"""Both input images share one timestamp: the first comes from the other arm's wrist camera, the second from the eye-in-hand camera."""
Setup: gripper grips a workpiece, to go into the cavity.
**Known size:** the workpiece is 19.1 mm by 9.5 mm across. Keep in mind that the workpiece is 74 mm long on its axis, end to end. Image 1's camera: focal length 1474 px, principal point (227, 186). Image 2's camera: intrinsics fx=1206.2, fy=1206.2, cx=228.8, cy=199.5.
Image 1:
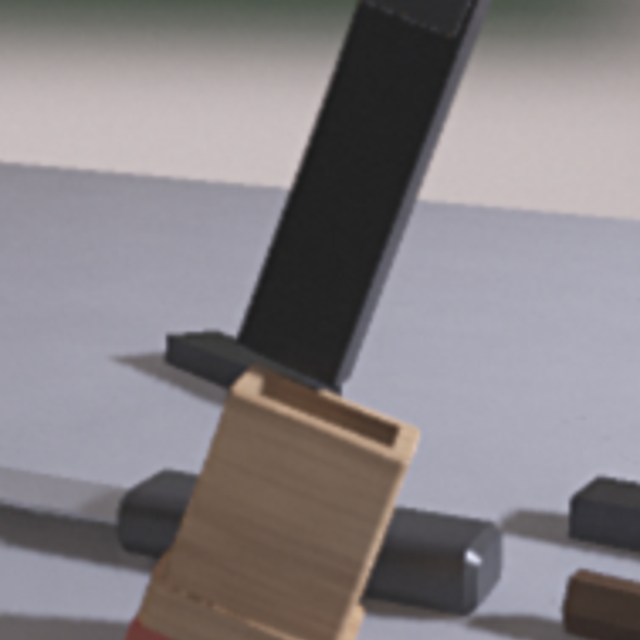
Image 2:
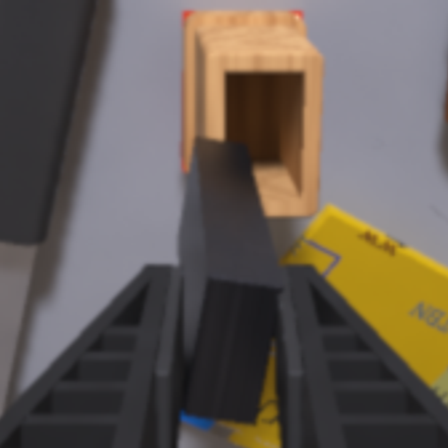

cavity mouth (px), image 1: (328, 409)
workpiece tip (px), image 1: (291, 363)
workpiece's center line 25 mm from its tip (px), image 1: (341, 228)
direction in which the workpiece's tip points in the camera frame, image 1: [-0.33, 0.93, 0.12]
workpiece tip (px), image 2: (211, 190)
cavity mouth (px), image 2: (263, 137)
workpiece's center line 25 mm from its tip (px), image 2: (217, 231)
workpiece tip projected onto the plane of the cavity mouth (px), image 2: (210, 186)
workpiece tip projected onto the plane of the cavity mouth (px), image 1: (286, 376)
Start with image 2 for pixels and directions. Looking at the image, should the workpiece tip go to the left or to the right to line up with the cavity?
right
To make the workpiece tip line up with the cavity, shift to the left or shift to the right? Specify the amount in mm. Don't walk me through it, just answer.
12.2 mm right
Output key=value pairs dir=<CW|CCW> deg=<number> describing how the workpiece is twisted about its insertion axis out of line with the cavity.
dir=CW deg=9
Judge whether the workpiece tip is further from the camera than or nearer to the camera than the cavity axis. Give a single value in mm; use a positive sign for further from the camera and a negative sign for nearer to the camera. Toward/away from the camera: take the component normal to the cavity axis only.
5.3
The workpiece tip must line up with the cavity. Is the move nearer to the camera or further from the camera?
nearer
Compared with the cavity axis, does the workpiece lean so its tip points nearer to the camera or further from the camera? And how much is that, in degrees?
1° further
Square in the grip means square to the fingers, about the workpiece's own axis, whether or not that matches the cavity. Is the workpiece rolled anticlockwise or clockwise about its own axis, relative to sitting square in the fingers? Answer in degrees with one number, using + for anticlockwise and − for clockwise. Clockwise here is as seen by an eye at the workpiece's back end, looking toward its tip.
-10
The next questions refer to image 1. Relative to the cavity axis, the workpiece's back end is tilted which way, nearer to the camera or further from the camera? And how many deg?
2° further
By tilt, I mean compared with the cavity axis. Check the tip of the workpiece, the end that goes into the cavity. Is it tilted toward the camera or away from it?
Toward the camera
